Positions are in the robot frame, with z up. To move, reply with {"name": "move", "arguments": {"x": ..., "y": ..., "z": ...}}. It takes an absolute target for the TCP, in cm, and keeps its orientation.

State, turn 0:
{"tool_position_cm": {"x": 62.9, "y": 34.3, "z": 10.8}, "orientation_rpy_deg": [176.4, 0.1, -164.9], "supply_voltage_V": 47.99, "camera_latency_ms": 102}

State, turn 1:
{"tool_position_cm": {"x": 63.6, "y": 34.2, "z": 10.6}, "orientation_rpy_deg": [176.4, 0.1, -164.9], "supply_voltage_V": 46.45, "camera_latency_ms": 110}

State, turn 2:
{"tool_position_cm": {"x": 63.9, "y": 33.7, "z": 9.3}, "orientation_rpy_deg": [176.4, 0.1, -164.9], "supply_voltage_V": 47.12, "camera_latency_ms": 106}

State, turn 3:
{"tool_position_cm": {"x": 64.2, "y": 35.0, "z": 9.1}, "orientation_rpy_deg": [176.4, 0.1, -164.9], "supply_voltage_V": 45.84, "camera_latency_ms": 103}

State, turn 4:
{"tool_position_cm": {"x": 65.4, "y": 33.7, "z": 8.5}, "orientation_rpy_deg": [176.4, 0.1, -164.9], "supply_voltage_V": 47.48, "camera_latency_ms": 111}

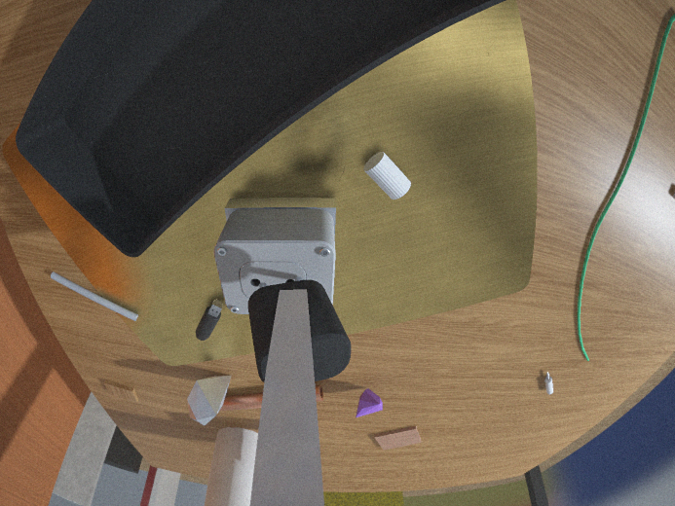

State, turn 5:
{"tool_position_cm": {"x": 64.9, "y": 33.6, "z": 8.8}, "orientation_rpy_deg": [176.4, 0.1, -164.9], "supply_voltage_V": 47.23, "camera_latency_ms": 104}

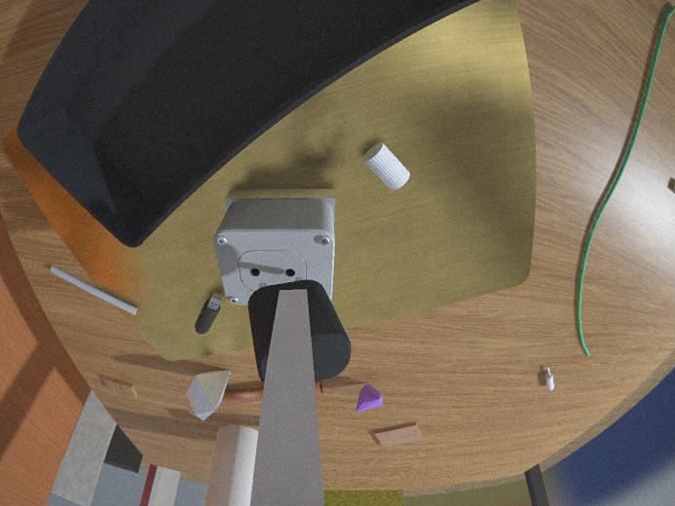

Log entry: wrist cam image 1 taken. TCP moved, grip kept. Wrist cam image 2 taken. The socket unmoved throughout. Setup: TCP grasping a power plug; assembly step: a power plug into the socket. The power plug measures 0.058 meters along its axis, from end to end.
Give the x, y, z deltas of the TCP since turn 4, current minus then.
{"x": -0.5, "y": -0.1, "z": 0.3}
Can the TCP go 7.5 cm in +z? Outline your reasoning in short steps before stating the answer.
Now at {"x": 64.9, "y": 33.6, "z": 8.8}
Move by {"x": 0.0, "y": 0.0, "z": 7.5}
x: 64.9 + 0.0 = 64.9
y: 33.6 + 0.0 = 33.6
z: 8.8 + 7.5 = 16.3
So: {"name": "move", "arguments": {"x": 64.9, "y": 33.6, "z": 16.3}}
